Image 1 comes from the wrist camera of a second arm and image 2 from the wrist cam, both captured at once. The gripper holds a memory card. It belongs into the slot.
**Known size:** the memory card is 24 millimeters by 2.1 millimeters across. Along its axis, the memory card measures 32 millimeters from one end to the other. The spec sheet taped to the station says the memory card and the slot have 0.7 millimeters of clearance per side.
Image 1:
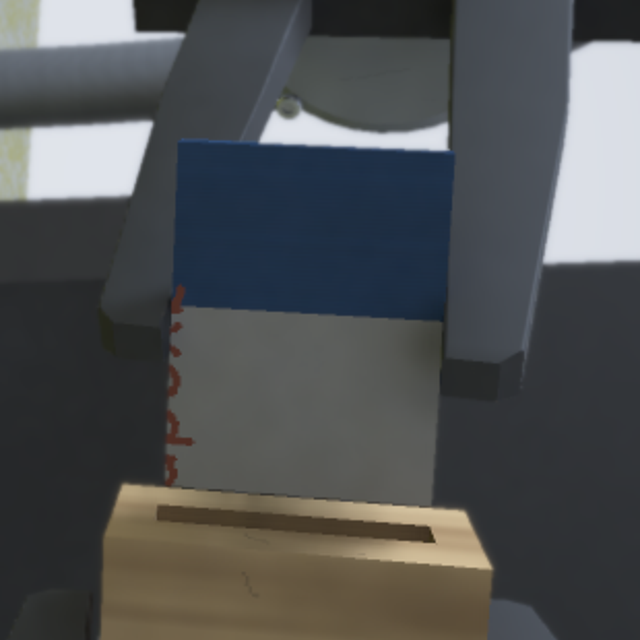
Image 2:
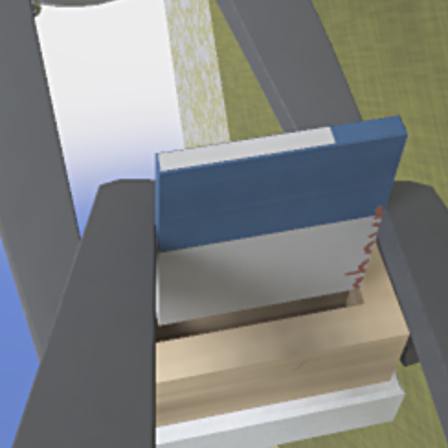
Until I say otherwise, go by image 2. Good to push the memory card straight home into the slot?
Yes. It's lined up and straight, so push it straight in.

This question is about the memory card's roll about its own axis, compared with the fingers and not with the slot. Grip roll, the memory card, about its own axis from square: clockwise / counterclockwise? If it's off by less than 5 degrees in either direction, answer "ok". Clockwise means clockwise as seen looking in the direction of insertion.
Counterclockwise
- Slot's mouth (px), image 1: (292, 523)
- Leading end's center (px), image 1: (295, 492)
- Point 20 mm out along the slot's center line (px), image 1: (303, 310)
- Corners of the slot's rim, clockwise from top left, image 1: (157, 504), (429, 526), (436, 543), (153, 520)
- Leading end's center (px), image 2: (258, 297)
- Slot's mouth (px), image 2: (258, 307)
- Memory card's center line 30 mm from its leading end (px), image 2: (281, 154)
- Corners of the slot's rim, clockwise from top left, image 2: (150, 311), (354, 274), (364, 304), (155, 343)
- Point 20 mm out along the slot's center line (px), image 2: (271, 222)
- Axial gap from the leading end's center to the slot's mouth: 2.9 mm
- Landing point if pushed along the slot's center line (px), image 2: (256, 308)
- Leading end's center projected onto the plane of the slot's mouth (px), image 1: (294, 523)

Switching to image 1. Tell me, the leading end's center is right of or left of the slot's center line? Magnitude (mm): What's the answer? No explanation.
Right, 0.2 mm
